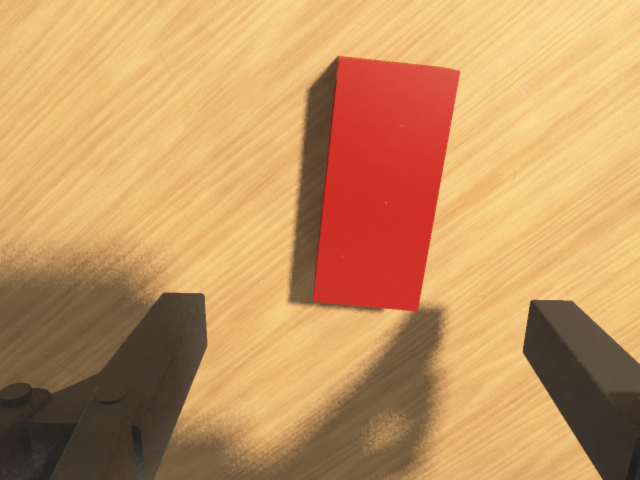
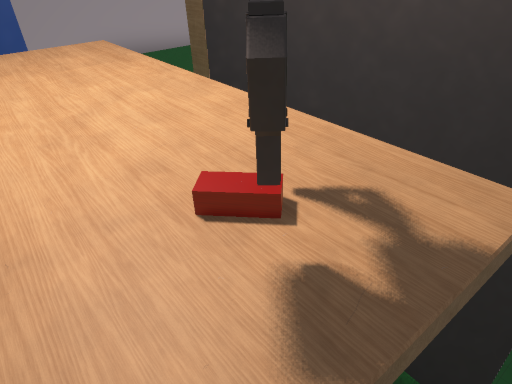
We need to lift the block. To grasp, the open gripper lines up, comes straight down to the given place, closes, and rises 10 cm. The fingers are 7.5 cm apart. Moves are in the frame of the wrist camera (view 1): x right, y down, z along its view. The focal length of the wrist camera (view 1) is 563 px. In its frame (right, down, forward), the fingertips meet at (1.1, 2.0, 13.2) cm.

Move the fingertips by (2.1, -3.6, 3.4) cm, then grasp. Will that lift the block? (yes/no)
yes

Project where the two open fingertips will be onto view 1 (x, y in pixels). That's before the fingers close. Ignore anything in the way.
(298, 182) and (553, 186)

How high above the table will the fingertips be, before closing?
0.7 cm
